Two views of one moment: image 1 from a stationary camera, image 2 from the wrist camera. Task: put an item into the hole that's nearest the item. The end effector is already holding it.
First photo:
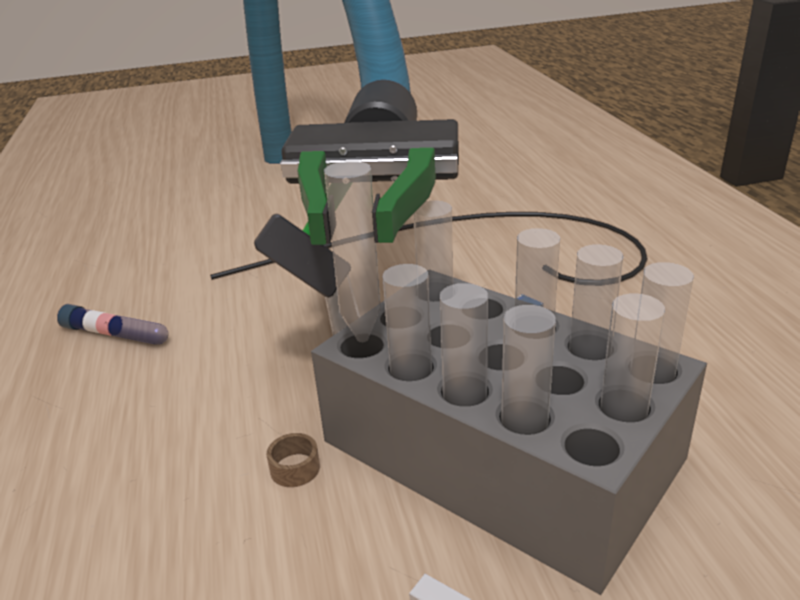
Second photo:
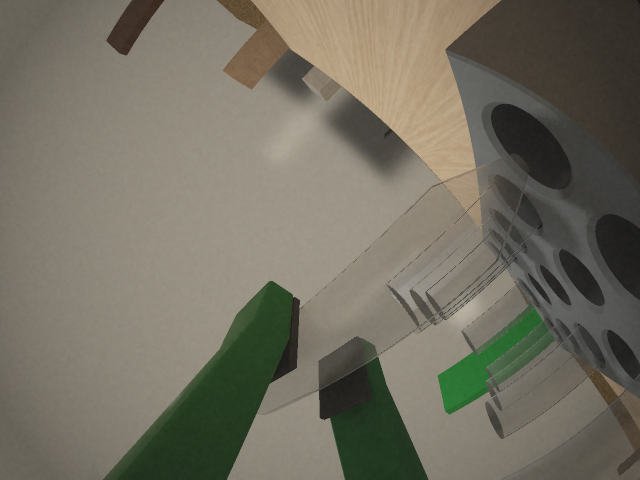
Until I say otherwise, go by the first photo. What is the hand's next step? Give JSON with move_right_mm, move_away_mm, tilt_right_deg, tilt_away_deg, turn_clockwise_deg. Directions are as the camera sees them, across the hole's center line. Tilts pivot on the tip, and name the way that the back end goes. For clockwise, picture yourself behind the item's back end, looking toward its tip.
{"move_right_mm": -0.9, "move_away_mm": 0.3, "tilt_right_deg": -1, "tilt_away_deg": 0, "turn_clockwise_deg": 0}
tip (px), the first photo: (362, 339)
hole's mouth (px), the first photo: (361, 343)
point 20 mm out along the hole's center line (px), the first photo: (359, 317)
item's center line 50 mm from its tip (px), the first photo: (356, 270)
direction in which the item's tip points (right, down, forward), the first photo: [0.05, 0.85, 0.53]
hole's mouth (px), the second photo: (526, 152)
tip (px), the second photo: (520, 163)
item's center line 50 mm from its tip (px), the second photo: (388, 292)
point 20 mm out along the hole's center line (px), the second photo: (479, 203)
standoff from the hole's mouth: 3.3 mm
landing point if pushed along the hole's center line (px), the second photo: (526, 155)
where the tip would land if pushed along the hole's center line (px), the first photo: (363, 343)
